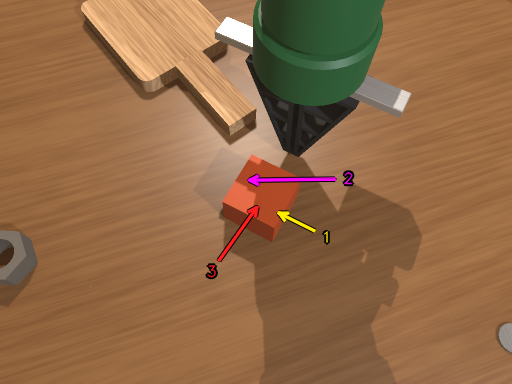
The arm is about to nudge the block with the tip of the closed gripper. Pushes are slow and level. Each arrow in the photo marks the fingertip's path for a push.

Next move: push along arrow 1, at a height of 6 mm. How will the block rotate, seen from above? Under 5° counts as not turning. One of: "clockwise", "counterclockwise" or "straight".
straight
